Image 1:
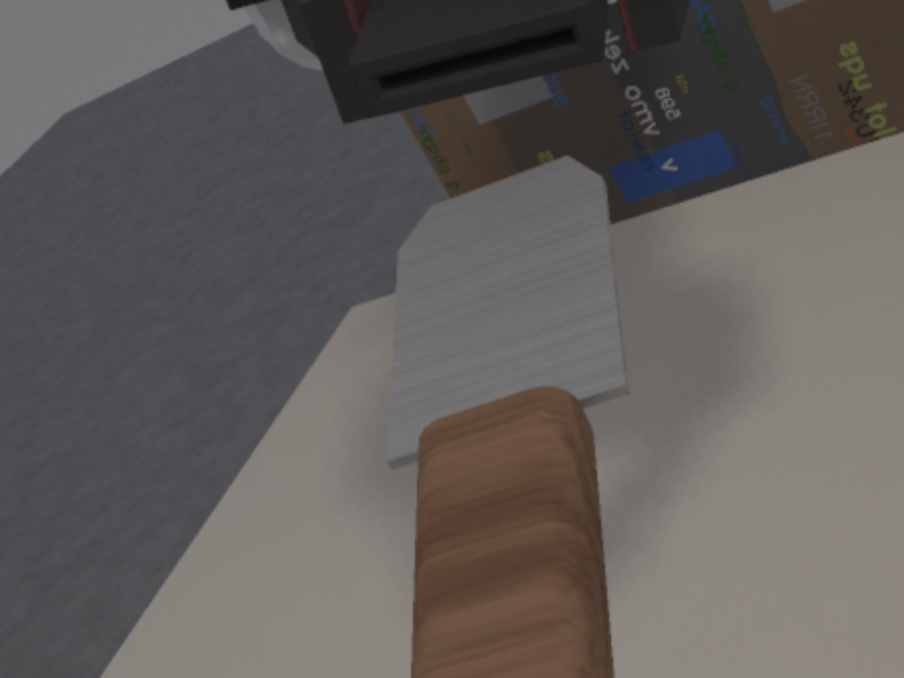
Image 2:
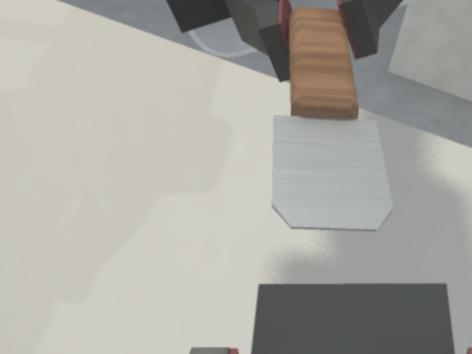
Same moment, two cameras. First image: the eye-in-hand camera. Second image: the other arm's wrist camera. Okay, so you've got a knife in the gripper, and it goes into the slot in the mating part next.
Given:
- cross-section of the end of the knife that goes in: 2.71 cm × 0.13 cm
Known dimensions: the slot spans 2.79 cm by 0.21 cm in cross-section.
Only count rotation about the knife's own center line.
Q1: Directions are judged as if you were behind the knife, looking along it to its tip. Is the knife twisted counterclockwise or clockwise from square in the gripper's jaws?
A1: counterclockwise
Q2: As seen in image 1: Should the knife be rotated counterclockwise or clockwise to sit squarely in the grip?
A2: clockwise
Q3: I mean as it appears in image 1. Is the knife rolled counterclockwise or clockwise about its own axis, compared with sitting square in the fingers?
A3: counterclockwise
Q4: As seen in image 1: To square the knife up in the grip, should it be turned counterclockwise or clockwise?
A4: clockwise
